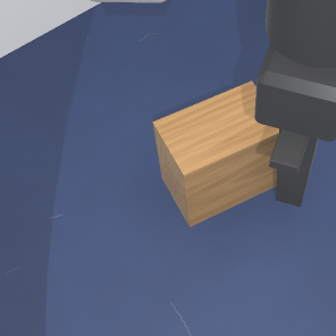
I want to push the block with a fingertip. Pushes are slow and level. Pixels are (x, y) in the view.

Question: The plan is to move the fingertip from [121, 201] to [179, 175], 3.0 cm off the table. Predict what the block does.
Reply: It slides along with almost no turn.
